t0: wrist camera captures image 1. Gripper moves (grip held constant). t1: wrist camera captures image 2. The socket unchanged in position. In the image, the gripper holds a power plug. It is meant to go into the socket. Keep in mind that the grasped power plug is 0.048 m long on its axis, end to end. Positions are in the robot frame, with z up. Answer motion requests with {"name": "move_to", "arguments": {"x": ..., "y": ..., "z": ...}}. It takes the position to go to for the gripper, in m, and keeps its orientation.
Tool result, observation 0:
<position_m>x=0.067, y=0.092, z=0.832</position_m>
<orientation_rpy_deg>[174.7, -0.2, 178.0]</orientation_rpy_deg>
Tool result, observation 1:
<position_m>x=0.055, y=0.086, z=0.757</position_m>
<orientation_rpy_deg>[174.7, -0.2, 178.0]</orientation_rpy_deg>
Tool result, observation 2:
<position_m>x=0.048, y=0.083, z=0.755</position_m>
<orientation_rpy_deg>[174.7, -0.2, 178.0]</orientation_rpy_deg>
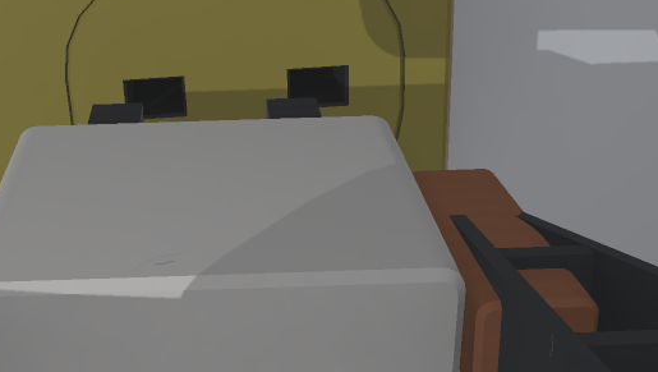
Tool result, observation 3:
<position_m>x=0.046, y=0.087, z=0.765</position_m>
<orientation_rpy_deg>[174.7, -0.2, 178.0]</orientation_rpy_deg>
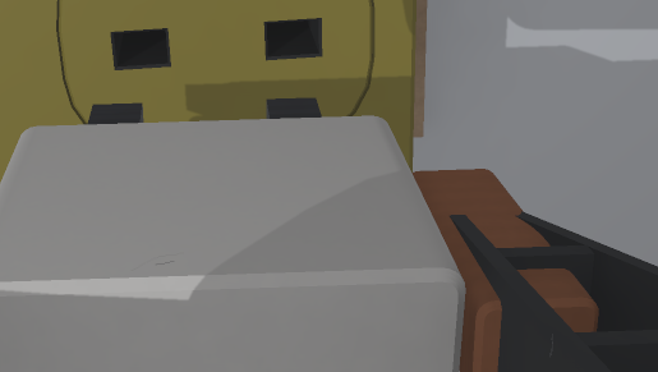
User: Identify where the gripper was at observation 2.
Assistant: x=0.048, y=0.083, z=0.755

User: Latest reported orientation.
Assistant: [174.7, -0.2, 178.0]
